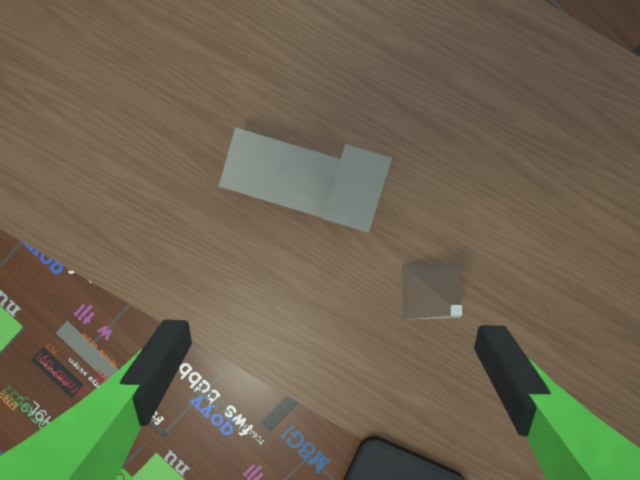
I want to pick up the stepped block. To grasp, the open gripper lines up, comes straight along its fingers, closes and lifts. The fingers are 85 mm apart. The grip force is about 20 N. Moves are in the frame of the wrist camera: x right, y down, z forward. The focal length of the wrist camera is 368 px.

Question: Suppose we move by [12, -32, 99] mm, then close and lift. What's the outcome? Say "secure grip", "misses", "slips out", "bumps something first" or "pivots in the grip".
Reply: slips out

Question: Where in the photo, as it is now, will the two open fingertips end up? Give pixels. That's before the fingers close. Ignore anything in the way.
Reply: [273, 233] and [423, 235]

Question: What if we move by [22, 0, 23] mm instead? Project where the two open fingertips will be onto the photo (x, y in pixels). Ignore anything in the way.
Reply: [273, 316] and [510, 320]

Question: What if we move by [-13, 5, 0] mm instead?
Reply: [148, 349] and [431, 355]

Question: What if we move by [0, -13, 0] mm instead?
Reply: [191, 290] and [475, 294]

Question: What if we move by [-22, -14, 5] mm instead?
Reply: [126, 284] and [396, 288]

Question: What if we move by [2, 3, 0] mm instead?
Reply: [199, 341] and [483, 346]

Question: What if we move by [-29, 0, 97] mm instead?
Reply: [199, 289] and [349, 291]

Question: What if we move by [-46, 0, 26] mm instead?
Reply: [93, 314] and [320, 318]
